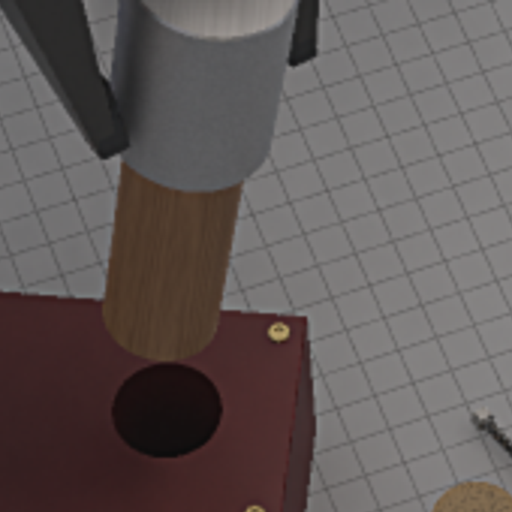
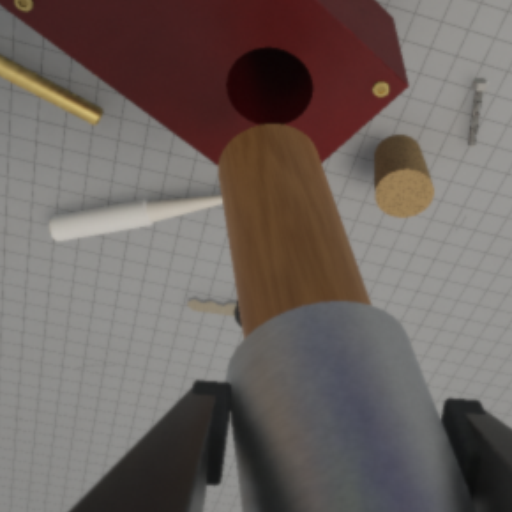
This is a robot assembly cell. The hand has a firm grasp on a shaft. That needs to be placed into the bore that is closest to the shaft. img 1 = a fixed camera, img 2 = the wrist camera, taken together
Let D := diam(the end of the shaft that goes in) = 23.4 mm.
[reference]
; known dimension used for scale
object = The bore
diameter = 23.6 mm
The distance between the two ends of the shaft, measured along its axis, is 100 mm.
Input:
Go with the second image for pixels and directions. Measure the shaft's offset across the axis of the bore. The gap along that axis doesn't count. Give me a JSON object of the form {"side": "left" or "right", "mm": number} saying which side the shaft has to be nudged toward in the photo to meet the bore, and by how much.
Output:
{"side": "left", "mm": 2}
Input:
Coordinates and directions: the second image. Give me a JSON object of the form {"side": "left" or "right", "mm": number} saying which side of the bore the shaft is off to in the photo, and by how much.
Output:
{"side": "right", "mm": 2}
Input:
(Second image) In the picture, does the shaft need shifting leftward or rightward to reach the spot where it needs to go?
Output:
It needs shifting leftward.
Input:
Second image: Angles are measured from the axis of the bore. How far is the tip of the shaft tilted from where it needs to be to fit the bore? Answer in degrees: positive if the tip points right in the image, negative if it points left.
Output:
-11°
